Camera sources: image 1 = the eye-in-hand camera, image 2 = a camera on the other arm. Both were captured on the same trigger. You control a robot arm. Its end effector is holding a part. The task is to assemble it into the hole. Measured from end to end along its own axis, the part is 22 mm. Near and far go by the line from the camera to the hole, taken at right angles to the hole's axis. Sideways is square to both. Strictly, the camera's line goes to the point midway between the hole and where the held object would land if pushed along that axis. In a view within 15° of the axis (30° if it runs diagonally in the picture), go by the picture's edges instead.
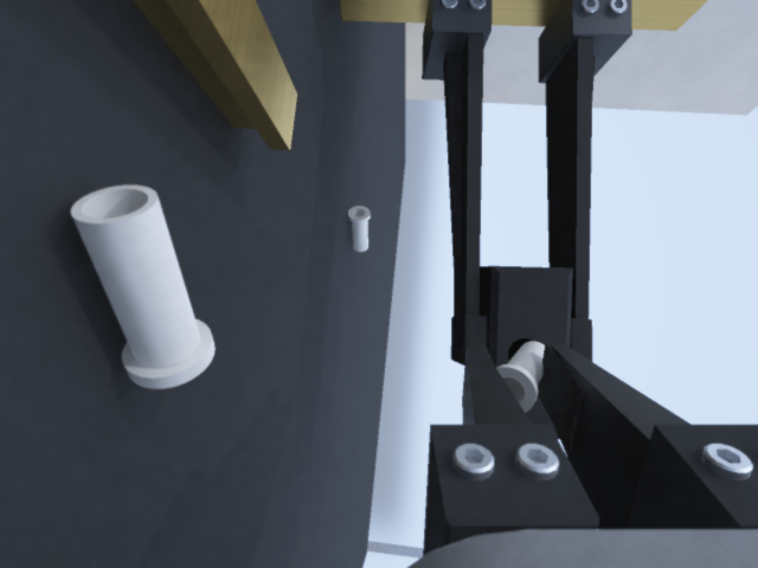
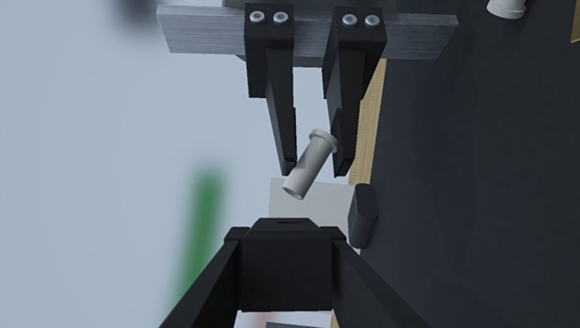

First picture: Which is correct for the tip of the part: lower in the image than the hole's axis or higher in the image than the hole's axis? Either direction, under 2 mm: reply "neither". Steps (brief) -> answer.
Leading end at (534, 356), hole at (524, 354)
Gap along the axis ≈ 9.4 mm
Pushed straight in, it lands at (522, 350)
Its miss has a component of 3.4 px toward the top of the picture
Scale that way ≈ 3.67 px/mm
Offset = 3.4 / 3.67 = 0.9 mm
Answer: neither
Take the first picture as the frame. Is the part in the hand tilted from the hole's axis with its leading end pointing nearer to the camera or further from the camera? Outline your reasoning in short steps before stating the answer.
Leading end at (534, 356)
20 mm back along its center line: (512, 387)
If it were straight, that would be at (567, 373)
The difference has a component of 35.0 px nearer to the camera
At about 4.66 px/mm, that's 35.0 / 4.66 = 7.5 mm
Its back end leans asin(7.5 / 20) = 22° that way, so its leading end points further from the camera
Answer: further
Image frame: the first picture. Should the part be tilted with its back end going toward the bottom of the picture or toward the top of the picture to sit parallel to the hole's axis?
up
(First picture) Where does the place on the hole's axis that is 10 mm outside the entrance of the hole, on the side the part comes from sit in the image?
(537, 361)
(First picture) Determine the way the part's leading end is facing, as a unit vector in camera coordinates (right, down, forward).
[0.52, -0.21, 0.83]
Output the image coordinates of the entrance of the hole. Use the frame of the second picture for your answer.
(290, 222)
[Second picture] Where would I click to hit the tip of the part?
(292, 193)
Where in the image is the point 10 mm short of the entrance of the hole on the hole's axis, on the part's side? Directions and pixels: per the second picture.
(290, 191)
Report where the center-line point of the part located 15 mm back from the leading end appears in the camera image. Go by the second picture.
(315, 155)
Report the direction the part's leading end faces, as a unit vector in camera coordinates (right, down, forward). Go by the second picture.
[-0.51, 0.81, -0.29]
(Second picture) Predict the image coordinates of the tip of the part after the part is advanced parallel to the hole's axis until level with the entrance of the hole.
(292, 222)
